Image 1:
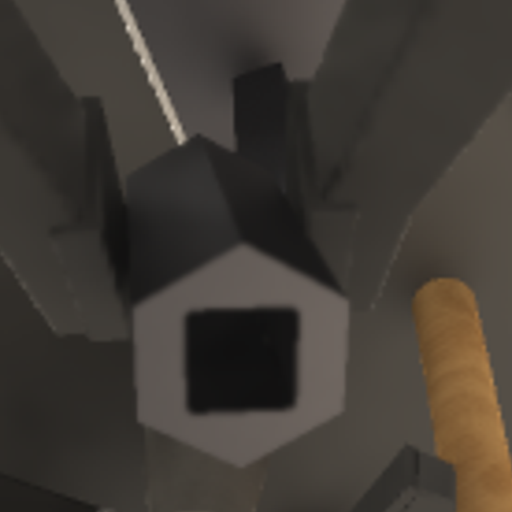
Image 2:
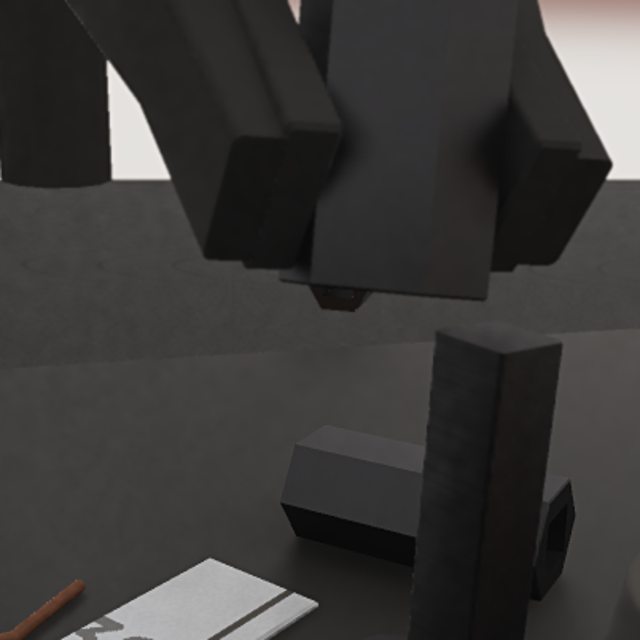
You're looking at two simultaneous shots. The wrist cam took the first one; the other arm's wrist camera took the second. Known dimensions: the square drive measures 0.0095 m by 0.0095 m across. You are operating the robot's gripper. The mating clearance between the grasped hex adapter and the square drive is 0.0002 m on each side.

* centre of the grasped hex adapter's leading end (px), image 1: [198, 213]
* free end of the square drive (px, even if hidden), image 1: [283, 234]
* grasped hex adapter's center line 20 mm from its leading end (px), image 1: [212, 262]
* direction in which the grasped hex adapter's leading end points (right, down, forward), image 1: [-0.14, -0.50, 0.85]
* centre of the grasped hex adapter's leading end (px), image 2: [381, 291]
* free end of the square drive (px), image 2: [499, 336]
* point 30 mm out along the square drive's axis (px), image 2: [535, 17]
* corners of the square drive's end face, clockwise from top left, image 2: [432, 330], [496, 320], [566, 341], [502, 353]
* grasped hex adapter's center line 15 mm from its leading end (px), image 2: [395, 137]
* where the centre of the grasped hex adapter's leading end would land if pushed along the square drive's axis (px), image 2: [378, 326]
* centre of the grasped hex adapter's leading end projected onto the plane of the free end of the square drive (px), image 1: [198, 201]
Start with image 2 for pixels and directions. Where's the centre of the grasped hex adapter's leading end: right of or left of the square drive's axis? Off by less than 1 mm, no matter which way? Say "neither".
left
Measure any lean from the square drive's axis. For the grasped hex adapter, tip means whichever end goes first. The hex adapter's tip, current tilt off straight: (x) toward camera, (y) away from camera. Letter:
x
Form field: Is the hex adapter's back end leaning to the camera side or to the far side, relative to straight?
The back end leans 12° to the far side.
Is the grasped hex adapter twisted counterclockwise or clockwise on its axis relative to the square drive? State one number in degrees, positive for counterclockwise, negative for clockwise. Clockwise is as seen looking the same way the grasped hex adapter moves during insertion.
-22
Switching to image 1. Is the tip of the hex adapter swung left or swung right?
It's swung left.
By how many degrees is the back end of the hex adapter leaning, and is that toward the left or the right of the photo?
6°, toward the right.
